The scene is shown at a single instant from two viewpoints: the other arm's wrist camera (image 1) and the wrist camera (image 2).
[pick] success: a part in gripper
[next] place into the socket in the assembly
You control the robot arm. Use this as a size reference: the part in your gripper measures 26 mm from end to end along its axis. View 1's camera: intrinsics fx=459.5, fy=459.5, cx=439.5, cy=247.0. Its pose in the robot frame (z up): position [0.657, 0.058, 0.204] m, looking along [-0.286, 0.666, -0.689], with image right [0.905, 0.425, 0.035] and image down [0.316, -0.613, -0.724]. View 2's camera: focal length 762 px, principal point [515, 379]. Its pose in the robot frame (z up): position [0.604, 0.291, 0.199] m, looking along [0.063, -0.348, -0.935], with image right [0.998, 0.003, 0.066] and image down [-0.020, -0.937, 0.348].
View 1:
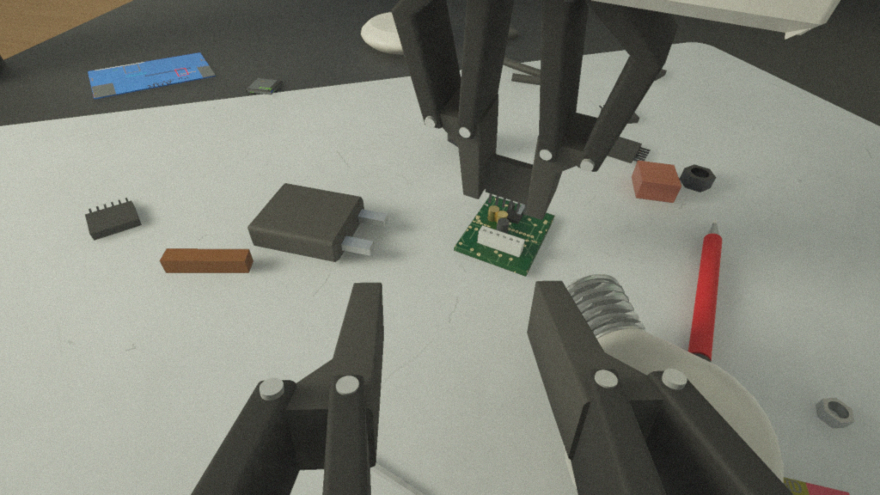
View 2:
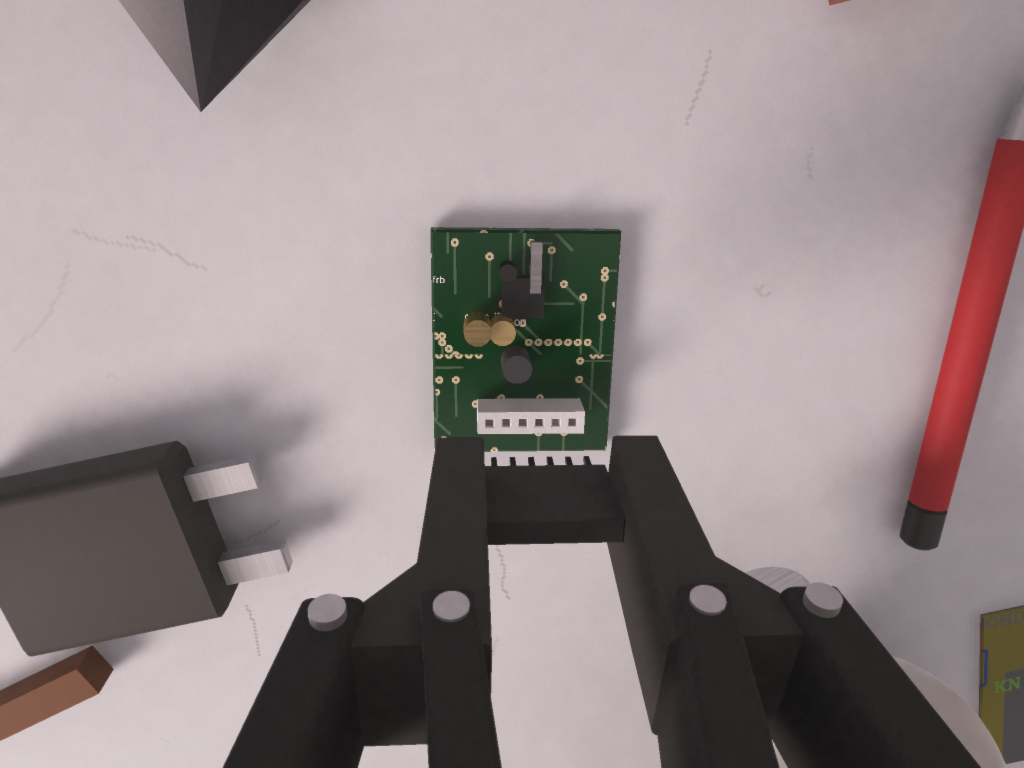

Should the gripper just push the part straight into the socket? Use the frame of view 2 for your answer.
Yes. It's lined up and straight, so slide it straight in.
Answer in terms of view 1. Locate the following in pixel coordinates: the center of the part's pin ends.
[506, 208]
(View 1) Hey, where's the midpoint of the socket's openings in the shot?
[501, 235]
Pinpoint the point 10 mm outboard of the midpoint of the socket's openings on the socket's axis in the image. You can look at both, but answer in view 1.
[504, 220]
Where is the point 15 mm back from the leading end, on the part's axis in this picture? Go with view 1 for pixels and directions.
[511, 182]
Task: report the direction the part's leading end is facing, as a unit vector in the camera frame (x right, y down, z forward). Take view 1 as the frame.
[-0.04, 0.72, 0.69]
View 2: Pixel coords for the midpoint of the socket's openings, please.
[531, 422]
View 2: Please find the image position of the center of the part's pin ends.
[540, 459]
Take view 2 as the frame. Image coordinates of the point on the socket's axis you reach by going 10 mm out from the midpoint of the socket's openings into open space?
[535, 443]
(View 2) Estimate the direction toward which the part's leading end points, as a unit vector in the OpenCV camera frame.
[-0.07, -0.35, 0.93]
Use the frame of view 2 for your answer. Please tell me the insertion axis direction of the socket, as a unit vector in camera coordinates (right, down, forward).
[-0.07, -0.35, 0.94]
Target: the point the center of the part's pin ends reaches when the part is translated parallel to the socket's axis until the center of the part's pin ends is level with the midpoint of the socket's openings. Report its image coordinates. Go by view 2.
[532, 422]
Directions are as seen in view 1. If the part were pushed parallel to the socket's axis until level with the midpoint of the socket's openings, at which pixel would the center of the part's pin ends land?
[502, 235]
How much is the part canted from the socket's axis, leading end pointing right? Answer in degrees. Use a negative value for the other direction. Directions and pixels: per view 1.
-0.1
